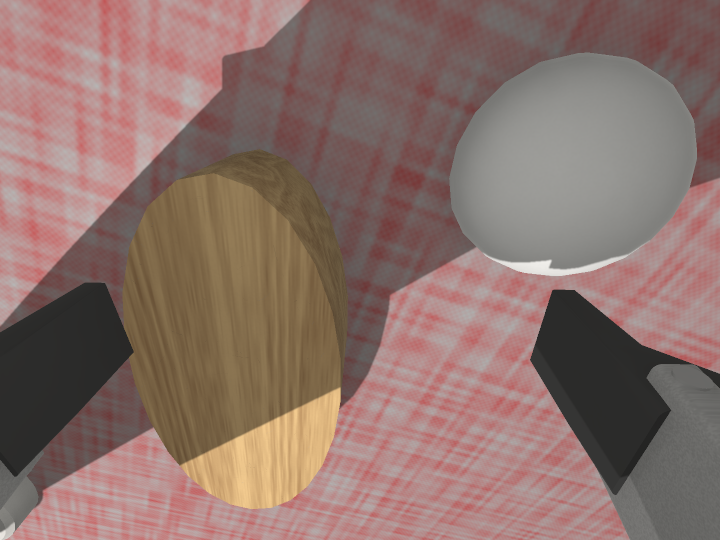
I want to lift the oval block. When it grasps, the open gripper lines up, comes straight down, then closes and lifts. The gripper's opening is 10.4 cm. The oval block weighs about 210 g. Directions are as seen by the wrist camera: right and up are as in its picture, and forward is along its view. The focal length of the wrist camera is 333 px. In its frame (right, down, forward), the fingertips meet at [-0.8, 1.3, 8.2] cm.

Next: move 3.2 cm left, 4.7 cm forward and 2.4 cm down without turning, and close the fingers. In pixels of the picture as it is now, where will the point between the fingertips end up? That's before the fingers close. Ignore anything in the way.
[257, 367]

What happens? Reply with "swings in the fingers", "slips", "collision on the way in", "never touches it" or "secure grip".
secure grip
